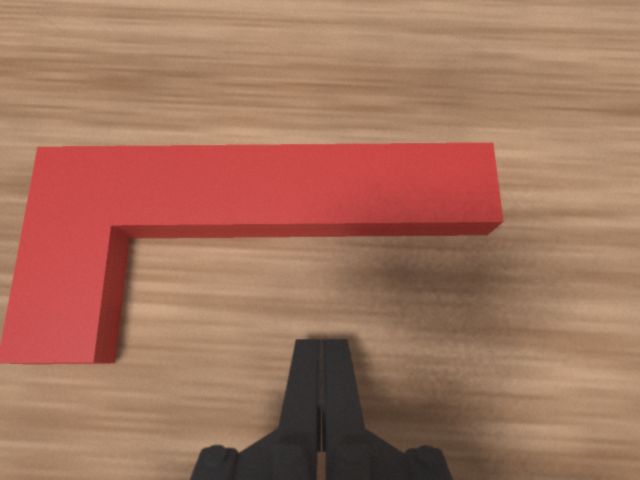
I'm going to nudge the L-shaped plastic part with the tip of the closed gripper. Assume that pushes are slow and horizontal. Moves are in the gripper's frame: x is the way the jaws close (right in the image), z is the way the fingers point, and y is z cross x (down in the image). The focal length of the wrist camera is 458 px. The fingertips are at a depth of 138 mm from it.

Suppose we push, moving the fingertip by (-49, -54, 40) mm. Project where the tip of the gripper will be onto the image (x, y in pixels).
(180, 159)

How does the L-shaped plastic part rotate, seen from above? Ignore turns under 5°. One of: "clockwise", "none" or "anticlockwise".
none
